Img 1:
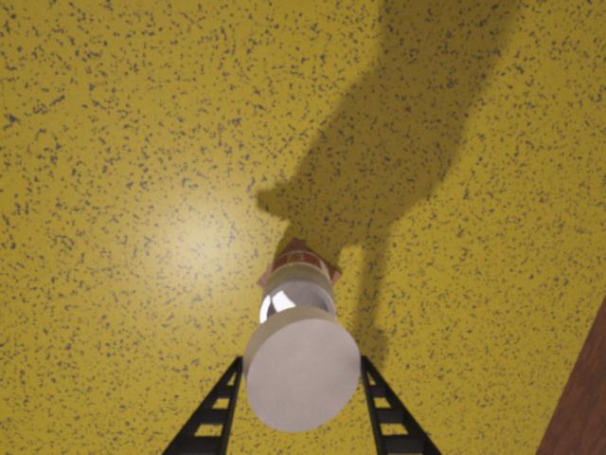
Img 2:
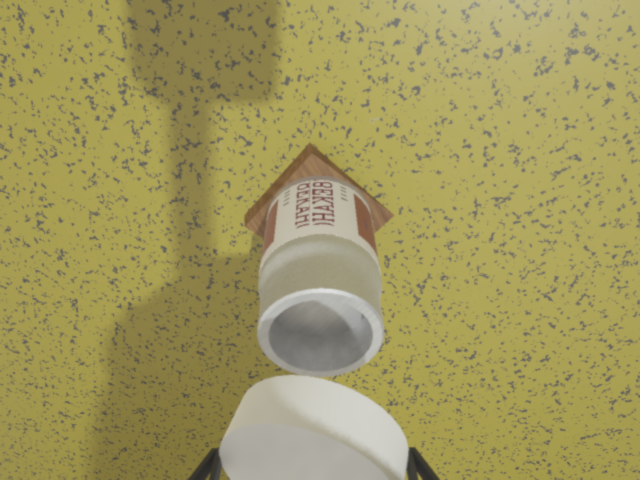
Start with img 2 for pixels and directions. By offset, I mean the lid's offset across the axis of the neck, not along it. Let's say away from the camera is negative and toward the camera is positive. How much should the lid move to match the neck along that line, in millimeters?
-2.1 mm

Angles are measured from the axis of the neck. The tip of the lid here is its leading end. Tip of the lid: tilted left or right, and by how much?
Right by 17°

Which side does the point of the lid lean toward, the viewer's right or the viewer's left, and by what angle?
The viewer's right, 17°

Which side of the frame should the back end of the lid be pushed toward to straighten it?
Right
